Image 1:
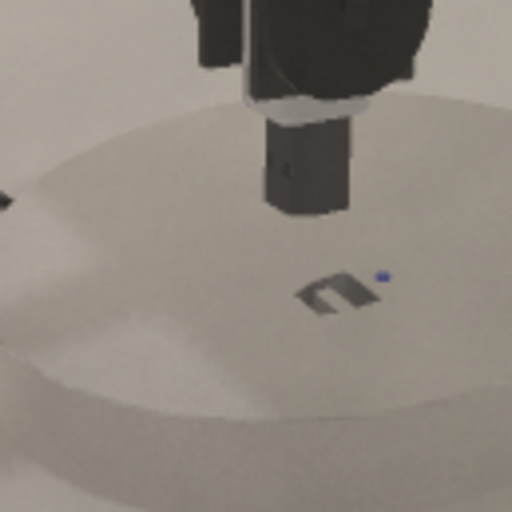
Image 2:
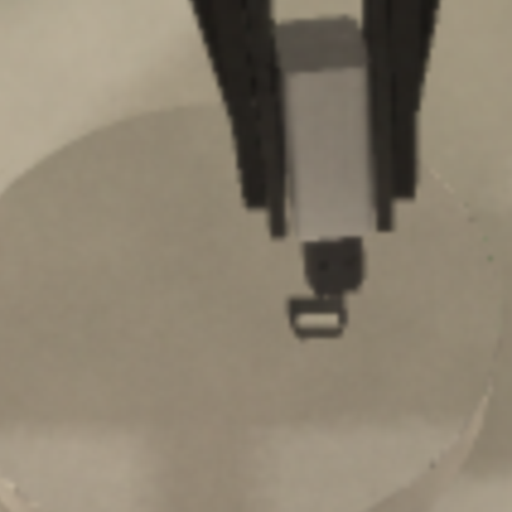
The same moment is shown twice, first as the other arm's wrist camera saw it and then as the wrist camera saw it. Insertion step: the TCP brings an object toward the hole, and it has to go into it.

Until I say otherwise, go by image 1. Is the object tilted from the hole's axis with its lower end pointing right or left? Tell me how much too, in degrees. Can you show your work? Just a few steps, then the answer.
Lower end at [303, 204]
10 mm back along its center line: [305, 123]
If it were straight, that would be at [297, 127]
The difference has a component of 8.2 px right
At about 8.73 px/mm, that's 8.2 / 8.73 = 0.9 mm
Its back end leans asin(0.9 / 10) = 5° that way, so its lower end points left
Answer: left, 5°
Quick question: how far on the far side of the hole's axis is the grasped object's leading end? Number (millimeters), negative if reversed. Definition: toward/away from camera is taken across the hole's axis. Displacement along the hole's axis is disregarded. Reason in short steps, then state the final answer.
Image 1: lower end at [303, 204], hole at [335, 294]
Image 2: lower end at [334, 277], hole at [317, 317]
Let g be the gap along the axis, d the offset away from image 1's camera, and s the offset to the right in image 1
s ≈ -3.0 mm
In image 1 it looks 10.8 mm out along the axis: 0.87 g + 0.49 d = 10.8
In image 2 it looks 2.3 mm across the axis (right is positive): -0.91 d + 0.42 s = 2.3
Solving: g = 14.6 mm, d = -3.9 mm
Answer: -3.9
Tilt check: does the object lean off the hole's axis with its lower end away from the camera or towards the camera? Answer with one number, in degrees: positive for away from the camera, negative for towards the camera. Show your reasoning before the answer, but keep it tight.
Lower end at [303, 204]
10 mm back along its center line: [305, 123]
If it were straight, that would be at [297, 127]
The difference has a component of 3.9 px away from the camera
At about 3.69 px/mm, that's 3.9 / 3.69 = 1.1 mm
Its back end leans asin(1.1 / 10) = 6° that way, so its lower end points towards the camera
Answer: -6
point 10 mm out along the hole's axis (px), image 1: [329, 222]
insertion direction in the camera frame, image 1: [0.02, 0.81, 0.58]
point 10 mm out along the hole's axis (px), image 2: [318, 274]
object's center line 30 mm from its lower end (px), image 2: [323, 93]
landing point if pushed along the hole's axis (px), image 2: [333, 340]
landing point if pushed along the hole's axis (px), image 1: [311, 312]
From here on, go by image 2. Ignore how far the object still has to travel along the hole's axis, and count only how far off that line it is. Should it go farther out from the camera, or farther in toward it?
Farther out from the camera, 4.3 mm.
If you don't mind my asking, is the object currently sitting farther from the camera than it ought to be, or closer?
closer
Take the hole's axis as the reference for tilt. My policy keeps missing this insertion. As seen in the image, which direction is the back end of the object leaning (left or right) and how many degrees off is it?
Left, 3 degrees
